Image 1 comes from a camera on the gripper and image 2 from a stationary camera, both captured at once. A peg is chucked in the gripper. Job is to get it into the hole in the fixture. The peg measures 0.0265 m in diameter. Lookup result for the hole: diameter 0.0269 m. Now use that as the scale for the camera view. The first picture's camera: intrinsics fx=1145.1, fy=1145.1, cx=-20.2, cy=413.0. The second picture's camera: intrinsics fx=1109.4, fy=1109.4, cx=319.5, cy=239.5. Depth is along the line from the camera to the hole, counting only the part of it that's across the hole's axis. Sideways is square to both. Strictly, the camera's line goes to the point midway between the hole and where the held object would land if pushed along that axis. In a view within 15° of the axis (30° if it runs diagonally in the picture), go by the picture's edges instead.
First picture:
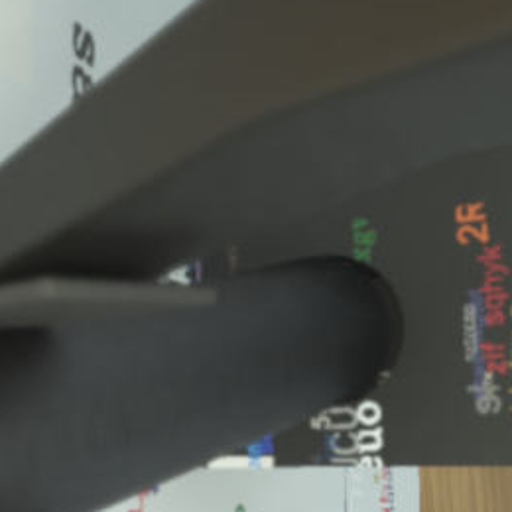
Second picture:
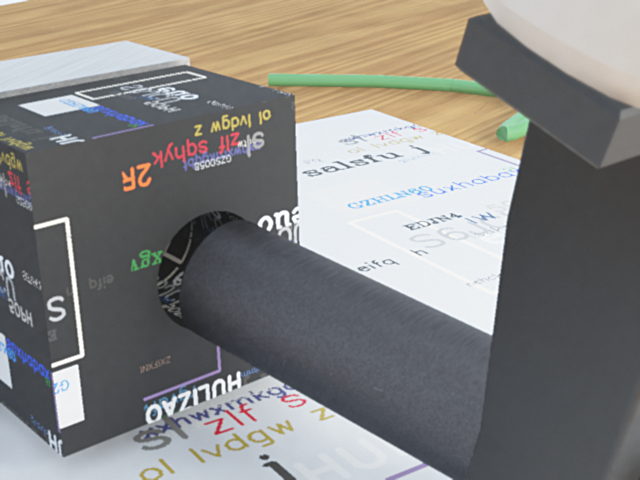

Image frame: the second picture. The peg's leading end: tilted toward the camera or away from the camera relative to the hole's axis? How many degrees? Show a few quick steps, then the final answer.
If it were straight, the peg would be seen about 39° from end-on
It's seen about 53° from end-on
Its back end leans 53 - 39 = 14° away from the camera, so its leading end points toward the camera
=> Toward, 14°
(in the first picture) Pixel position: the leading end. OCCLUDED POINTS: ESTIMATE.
(321, 330)
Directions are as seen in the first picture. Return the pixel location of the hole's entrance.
(326, 330)
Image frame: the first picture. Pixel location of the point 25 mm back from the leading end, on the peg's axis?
(250, 354)
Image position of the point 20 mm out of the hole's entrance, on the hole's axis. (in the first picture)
(286, 326)
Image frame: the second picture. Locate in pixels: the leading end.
(218, 274)
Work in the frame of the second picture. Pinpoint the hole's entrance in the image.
(211, 271)
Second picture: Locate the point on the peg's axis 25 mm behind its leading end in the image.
(306, 320)
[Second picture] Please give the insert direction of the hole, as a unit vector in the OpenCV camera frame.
[-0.63, -0.27, 0.73]
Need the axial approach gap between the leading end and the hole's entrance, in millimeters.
2.8 mm
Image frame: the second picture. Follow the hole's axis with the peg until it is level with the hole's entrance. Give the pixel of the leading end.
(211, 271)
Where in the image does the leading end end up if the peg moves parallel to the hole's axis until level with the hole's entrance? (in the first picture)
(327, 330)
